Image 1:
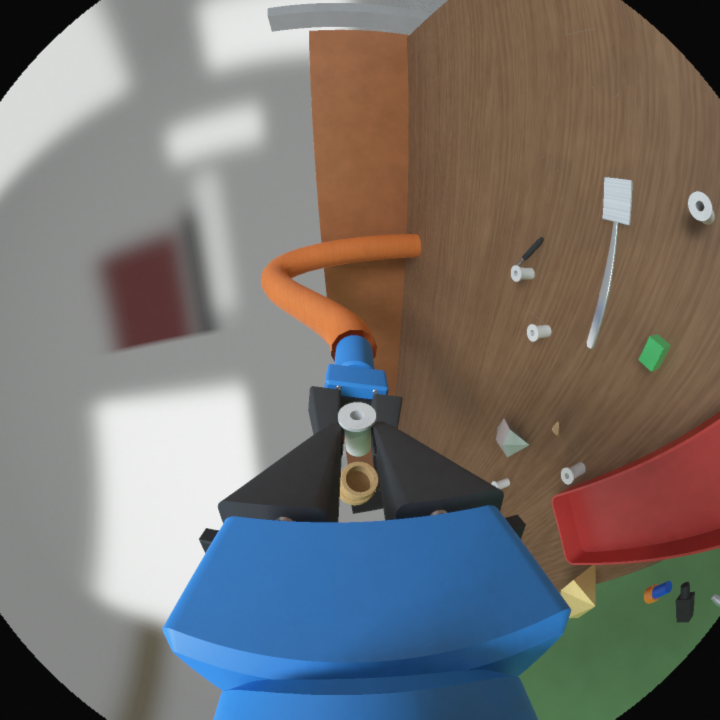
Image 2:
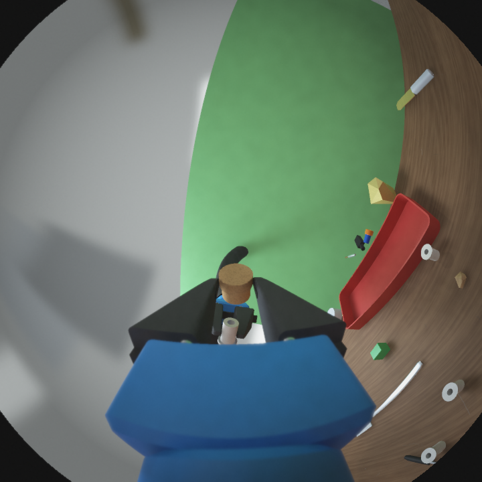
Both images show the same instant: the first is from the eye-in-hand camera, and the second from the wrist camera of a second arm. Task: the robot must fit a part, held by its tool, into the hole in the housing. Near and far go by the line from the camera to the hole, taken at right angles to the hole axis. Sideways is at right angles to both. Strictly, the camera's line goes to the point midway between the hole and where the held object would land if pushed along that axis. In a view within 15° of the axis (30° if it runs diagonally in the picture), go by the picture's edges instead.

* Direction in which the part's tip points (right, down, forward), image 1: [0.02, 0.84, 0.54]
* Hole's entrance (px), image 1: [359, 478]
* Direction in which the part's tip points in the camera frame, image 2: [0.17, -0.96, -0.22]

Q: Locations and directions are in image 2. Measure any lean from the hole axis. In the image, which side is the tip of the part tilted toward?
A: Right
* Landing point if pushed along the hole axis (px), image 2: [229, 305]
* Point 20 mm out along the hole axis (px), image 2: [236, 308]

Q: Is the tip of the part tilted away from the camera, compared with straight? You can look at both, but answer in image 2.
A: Yes
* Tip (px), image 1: [358, 446]

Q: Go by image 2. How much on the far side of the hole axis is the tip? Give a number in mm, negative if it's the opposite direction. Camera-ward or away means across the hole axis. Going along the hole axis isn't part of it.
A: -12.0
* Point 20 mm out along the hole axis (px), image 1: [365, 470]
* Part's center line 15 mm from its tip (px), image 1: [357, 429]
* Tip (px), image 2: [231, 322]
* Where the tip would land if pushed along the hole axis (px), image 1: [352, 460]
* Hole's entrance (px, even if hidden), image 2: [236, 294]
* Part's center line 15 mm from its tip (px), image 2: [228, 333]

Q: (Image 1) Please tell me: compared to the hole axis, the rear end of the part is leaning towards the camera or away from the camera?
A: Away
